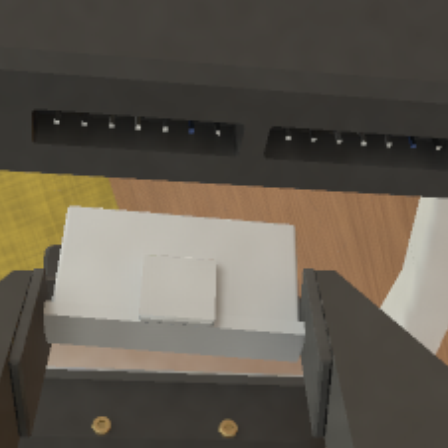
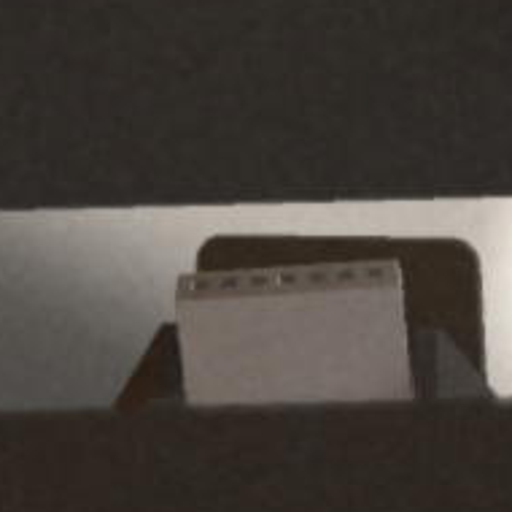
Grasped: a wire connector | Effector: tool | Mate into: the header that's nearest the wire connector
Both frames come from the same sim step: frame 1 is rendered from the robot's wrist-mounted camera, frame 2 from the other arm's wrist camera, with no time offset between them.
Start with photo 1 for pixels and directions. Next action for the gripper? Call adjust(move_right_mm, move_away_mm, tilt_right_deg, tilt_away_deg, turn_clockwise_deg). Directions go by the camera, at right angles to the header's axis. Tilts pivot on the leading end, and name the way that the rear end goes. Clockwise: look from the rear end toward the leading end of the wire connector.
adjust(-5.9, -2.8, 5, -5, 3)

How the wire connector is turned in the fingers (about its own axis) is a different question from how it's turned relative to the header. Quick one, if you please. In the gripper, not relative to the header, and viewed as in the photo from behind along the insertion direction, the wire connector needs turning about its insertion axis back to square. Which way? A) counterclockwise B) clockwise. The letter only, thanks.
A

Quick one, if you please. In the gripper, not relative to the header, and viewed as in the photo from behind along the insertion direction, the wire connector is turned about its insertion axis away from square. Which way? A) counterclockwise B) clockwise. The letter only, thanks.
B

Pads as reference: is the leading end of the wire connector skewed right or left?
right

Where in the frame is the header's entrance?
(138, 133)

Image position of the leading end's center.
(181, 228)

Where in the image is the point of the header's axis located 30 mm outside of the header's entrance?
(139, 283)

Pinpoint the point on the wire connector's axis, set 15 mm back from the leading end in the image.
(175, 316)

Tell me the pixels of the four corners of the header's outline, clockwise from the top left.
(31, 108), (245, 124), (238, 156), (31, 143)

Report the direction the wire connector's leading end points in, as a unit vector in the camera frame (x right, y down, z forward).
[0.04, -0.78, 0.62]

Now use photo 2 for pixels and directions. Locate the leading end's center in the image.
(287, 278)

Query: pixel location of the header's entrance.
(328, 160)

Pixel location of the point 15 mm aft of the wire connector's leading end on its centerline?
(297, 372)

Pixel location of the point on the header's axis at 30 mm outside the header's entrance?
(329, 339)

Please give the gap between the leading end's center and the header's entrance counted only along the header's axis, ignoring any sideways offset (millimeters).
17.8 mm

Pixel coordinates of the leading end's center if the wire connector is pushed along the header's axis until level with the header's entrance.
(285, 170)

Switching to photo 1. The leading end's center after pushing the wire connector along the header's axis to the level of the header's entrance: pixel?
(176, 146)

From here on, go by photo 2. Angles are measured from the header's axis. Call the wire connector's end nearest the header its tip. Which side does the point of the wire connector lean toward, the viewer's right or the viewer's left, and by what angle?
The viewer's left, 5°

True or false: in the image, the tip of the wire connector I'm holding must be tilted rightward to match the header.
True
